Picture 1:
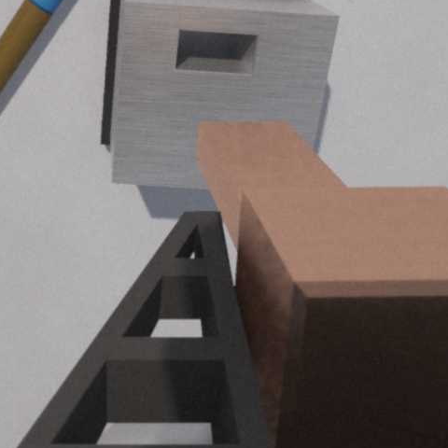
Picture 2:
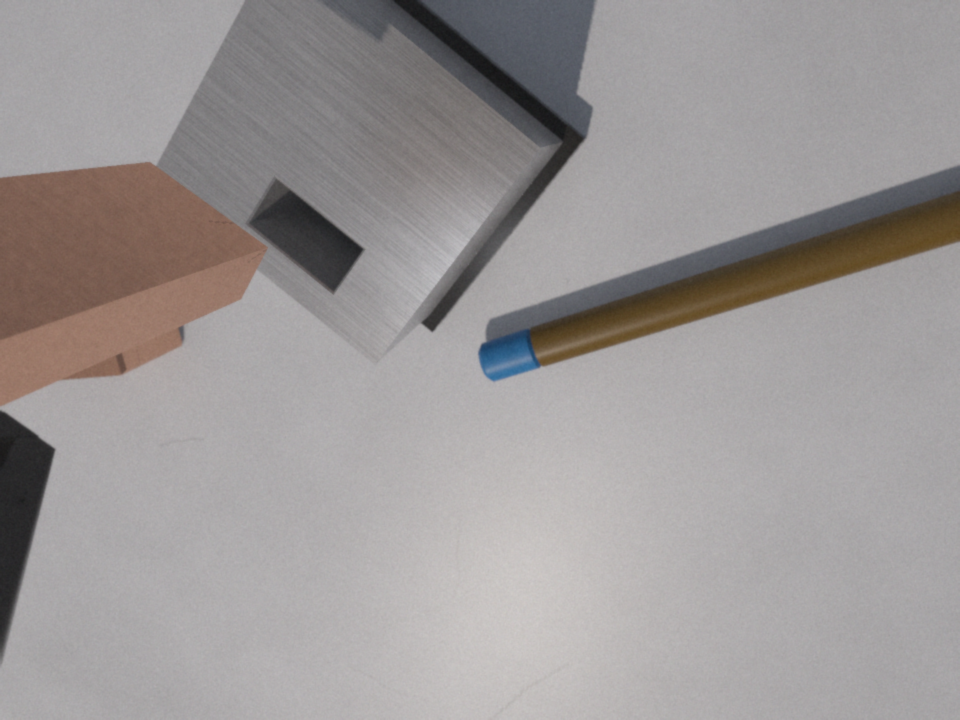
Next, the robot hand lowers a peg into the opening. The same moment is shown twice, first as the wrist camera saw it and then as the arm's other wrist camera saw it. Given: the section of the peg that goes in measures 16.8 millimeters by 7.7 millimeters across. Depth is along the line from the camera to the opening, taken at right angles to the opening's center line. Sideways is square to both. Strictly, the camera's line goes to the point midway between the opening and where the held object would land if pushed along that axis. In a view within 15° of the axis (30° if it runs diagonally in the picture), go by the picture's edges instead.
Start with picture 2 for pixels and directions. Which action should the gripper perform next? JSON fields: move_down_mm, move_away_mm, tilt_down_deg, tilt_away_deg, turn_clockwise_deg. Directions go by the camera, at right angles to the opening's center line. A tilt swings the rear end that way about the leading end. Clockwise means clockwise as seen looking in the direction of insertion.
{"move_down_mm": 4.7, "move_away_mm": 6.6, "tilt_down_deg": 0, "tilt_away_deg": -2, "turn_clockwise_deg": 4}
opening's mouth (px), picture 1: (216, 52)
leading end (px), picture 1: (240, 140)
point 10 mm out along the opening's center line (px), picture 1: (222, 62)
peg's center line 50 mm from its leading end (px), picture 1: (323, 265)
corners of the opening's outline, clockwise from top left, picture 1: (179, 30), (257, 35), (251, 74), (175, 69)
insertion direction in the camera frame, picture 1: [0.00, -0.39, 0.92]
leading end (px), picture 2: (196, 231)
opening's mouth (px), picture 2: (304, 236)
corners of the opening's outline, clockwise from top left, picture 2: (275, 178), (362, 249), (333, 292), (247, 223)
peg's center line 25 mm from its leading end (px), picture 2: (22, 277)
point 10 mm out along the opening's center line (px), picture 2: (277, 245)
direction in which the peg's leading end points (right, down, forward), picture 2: [0.24, -0.31, 0.92]
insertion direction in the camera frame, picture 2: [0.20, -0.30, 0.93]
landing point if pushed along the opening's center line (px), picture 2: (329, 198)
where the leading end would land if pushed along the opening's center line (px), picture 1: (211, 85)

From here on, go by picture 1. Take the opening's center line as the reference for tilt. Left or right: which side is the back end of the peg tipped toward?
Right
